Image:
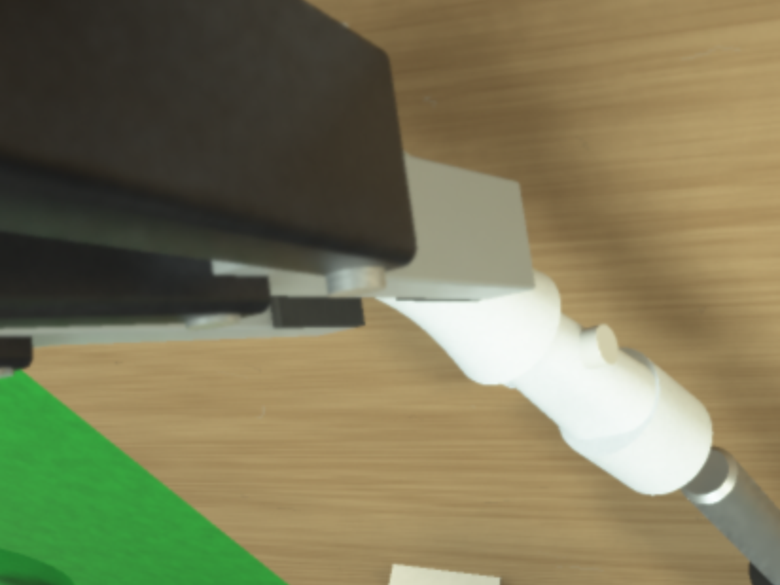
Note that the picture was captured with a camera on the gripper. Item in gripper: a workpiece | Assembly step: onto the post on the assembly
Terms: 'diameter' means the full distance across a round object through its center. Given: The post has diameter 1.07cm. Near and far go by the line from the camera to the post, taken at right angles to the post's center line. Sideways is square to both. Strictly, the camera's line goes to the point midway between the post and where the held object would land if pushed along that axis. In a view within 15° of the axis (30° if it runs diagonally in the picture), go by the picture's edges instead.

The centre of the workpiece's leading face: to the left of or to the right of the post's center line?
Left
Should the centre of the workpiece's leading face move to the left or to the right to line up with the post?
Right
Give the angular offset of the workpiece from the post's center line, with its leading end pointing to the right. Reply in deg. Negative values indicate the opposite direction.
+6
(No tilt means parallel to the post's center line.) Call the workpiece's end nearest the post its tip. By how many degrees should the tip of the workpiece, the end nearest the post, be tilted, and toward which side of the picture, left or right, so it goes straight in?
6° to the left
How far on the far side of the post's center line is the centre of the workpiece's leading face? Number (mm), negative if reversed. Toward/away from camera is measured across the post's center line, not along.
+1.5
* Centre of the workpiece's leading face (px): (662, 441)
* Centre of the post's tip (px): (704, 471)
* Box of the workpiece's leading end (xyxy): [614, 390, 712, 495]
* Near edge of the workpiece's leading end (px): (694, 476)
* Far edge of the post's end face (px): (689, 456)
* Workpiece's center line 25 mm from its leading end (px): (581, 381)
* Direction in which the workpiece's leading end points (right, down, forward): [0.62, 0.47, 0.63]
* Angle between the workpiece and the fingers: 28°
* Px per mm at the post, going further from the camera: 5.1
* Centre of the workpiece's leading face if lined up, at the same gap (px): (675, 440)
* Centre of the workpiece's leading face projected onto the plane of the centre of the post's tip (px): (692, 473)
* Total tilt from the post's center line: 6°
